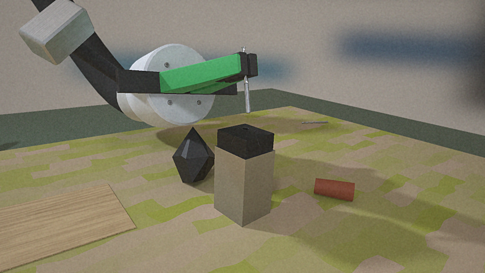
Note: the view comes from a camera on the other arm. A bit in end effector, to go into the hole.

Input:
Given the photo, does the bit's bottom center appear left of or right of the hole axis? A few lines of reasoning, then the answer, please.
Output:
Bottom at (248, 113), hole at (245, 128)
Gap along the axis ≈ 13.2 mm
Pushed straight in, it lands at (247, 129)
Its miss has a component of 2.0 px right
Scale that way ≈ 1.24 px/mm
Offset = 2.0 / 1.24 = 1.6 mm
Final answer: right
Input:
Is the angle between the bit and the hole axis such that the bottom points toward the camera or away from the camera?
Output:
toward
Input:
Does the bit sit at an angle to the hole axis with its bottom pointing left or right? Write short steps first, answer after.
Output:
Bottom at (248, 113)
50 mm back along its center line: (243, 49)
If it were straight, that would be at (251, 46)
The difference has a component of 8.1 px left
At about 1.32 px/mm, that's 8.1 / 1.32 = 6.1 mm
Its back end leans asin(6.1 / 50) = 7° that way, so its bottom points right
Final answer: right
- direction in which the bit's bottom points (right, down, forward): [0.07, 1.00, 0.04]
